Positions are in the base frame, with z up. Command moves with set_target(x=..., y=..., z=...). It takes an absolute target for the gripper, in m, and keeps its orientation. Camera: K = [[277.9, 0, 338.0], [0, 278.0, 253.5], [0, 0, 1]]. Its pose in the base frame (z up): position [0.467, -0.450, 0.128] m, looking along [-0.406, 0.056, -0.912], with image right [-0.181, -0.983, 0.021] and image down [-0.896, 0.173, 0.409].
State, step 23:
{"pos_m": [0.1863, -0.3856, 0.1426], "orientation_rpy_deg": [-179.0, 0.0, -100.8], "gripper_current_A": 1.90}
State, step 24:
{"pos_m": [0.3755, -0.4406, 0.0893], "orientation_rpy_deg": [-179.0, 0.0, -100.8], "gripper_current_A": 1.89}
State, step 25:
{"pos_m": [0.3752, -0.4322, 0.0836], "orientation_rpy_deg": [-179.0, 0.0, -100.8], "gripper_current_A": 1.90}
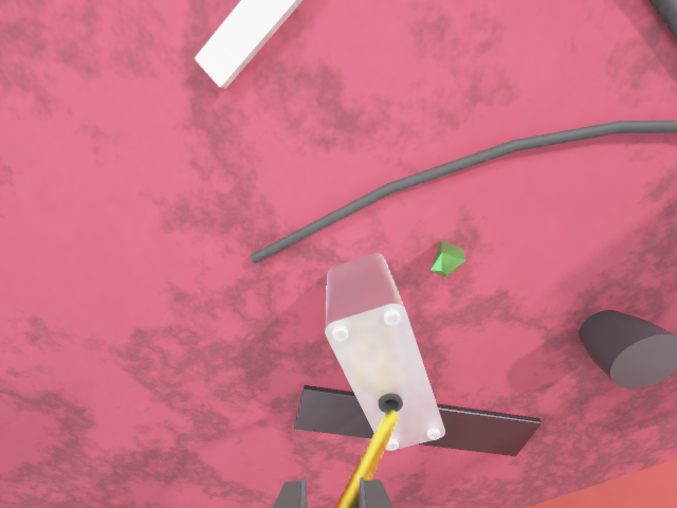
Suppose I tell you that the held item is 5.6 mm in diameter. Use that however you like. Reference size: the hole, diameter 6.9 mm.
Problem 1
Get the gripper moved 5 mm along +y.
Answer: set_target(x=0.3752, y=-0.4272, z=0.0836)
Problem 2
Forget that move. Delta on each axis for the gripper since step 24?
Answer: [-0.0003, 0.0084, -0.0057]
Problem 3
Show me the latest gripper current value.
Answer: 1.90 A
